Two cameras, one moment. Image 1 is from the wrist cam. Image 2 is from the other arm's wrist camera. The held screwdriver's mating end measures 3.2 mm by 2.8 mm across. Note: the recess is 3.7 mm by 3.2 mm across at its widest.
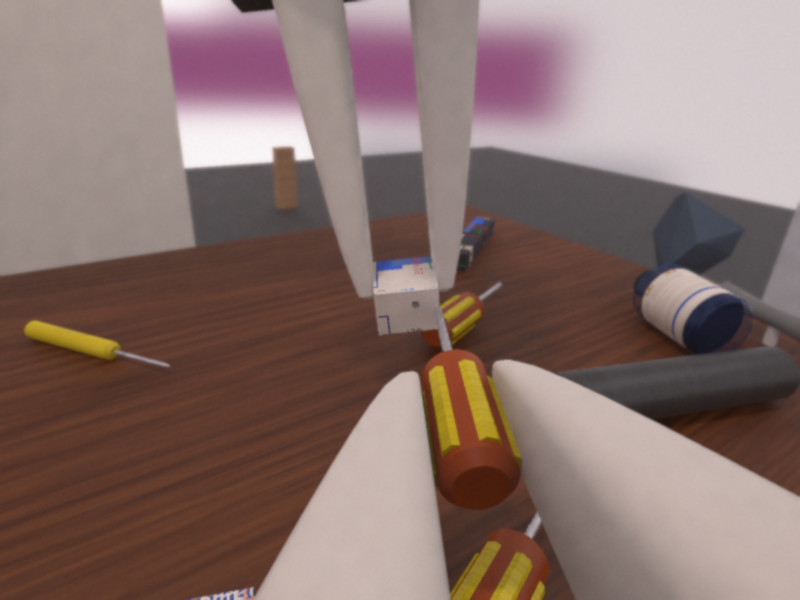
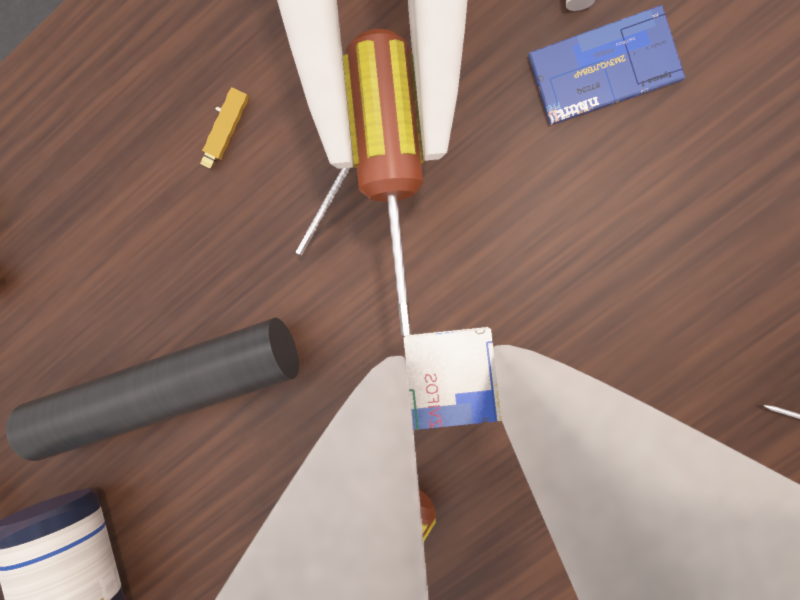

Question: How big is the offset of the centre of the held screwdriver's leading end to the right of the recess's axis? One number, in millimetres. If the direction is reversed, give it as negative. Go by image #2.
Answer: -8.5
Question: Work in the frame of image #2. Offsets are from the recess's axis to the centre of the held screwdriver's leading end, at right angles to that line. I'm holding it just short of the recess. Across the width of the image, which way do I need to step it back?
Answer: To the right.
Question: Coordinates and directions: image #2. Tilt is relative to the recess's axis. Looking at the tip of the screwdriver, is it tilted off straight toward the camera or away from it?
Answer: Away
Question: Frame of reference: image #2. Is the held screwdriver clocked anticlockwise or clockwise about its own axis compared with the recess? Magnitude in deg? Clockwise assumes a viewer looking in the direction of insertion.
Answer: Unclear from this view: probably between 19° clockwise and 14° anticlockwise. I'd look again from closer, or from another side.
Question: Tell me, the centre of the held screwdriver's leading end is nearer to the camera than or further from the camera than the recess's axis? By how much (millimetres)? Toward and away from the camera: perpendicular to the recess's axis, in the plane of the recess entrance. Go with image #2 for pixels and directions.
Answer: further, 2.9 mm
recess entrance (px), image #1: (415, 305)
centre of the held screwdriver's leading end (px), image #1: (437, 309)
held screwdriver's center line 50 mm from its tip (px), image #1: (455, 384)
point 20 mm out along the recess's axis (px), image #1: (419, 334)
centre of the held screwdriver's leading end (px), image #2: (406, 335)
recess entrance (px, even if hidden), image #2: (434, 333)
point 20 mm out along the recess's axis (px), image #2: (427, 267)
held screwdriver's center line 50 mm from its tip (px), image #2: (389, 172)
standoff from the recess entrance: 0.3 mm
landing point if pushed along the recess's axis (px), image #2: (406, 336)
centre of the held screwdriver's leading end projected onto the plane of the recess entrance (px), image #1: (437, 309)
